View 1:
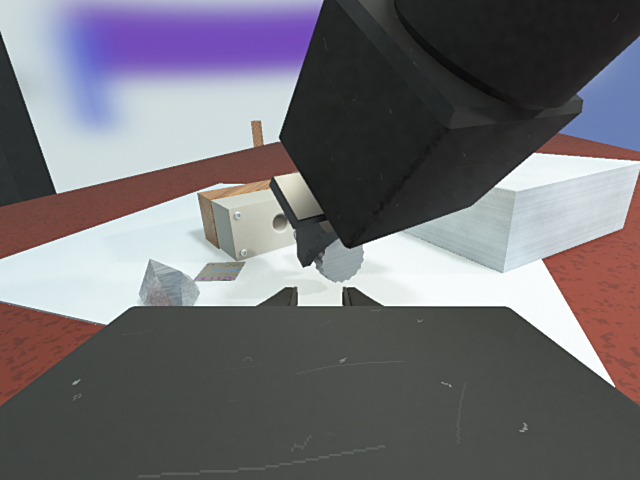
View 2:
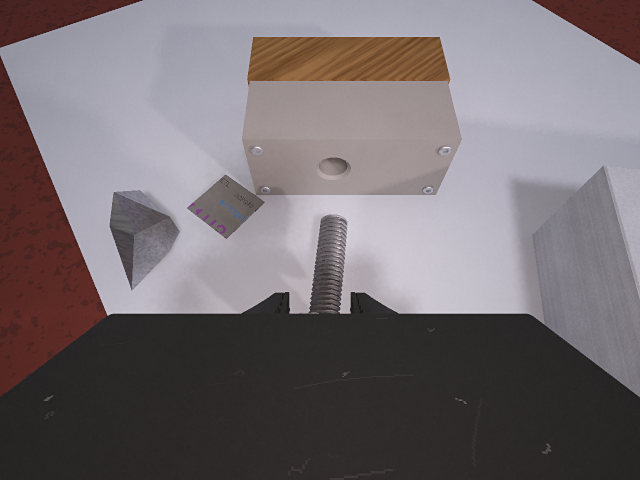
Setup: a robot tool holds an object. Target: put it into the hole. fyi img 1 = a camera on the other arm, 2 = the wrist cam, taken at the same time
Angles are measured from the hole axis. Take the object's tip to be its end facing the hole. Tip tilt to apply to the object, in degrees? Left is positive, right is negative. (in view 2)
+6°

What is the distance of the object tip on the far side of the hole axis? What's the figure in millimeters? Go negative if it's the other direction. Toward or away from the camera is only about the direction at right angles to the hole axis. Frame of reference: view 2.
+1

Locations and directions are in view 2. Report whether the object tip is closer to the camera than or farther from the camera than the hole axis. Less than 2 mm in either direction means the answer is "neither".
neither

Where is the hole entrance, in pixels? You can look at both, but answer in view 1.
x=281, y=223

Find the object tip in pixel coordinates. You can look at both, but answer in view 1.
x=300, y=233

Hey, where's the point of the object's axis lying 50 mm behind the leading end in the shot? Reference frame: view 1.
x=339, y=256

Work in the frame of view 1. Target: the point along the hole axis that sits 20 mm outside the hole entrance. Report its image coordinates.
x=294, y=229

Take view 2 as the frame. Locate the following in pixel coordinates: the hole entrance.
x=333, y=169

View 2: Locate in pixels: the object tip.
x=334, y=221

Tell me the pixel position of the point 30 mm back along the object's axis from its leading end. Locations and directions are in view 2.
x=327, y=286

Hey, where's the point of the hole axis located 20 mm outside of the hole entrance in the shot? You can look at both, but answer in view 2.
x=334, y=205

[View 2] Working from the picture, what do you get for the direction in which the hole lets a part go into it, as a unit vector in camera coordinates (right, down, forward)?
[0.00, -0.88, 0.48]

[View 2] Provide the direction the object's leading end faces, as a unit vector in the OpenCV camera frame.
[0.11, -0.87, 0.48]

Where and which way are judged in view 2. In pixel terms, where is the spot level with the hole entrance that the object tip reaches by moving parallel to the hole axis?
x=333, y=170

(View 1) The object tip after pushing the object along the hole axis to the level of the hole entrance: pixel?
x=281, y=224

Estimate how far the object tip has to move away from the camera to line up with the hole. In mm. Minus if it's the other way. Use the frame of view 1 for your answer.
-1
